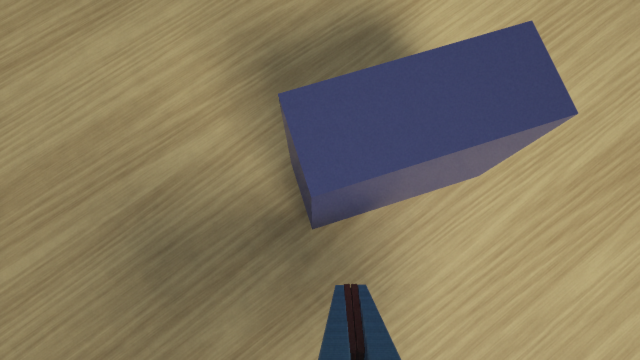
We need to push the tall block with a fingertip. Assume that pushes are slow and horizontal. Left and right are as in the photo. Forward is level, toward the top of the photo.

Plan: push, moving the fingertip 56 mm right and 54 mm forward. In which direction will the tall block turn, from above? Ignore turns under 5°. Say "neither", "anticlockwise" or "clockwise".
anticlockwise

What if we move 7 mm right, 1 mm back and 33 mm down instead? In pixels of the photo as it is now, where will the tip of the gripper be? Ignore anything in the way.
[362, 295]

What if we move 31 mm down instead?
[342, 292]

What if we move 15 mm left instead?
[296, 296]

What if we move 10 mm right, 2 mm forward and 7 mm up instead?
[387, 288]
